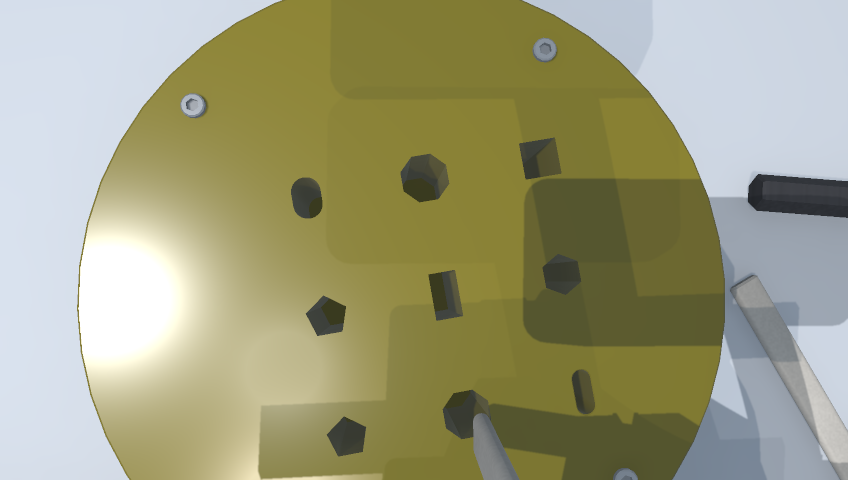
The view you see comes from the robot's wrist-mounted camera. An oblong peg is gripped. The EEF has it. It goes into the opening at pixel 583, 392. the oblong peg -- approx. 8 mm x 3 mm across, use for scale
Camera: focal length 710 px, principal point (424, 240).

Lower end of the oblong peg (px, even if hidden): (481, 434)
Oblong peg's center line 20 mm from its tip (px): (497, 473)
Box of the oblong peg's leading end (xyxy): [475, 415, 486, 453]
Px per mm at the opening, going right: 5.1
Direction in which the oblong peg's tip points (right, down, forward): [-0.04, -0.02, 1.00]
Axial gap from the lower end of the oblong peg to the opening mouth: 8.1 mm
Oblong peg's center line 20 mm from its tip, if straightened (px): (499, 462)
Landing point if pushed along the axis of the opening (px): (475, 425)
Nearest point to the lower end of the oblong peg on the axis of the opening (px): (596, 399)
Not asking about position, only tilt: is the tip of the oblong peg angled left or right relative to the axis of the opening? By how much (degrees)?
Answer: Right, 1 degree
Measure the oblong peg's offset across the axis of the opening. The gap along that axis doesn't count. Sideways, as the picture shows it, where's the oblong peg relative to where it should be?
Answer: Too far left
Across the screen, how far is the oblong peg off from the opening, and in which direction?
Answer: 21.1 mm to the left
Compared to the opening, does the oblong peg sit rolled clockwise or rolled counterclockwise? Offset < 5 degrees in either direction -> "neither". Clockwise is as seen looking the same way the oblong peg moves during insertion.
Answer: Clockwise
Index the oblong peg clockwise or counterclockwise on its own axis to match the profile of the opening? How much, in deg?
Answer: Counterclockwise, 9 degrees
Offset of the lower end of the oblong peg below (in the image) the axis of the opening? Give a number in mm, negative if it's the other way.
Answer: 6.1
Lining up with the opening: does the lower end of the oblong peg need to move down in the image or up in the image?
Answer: Up
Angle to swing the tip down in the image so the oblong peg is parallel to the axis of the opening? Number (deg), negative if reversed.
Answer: 5
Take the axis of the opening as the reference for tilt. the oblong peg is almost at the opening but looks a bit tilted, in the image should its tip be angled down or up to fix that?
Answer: its tip should be angled down.
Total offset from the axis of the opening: 21.9 mm
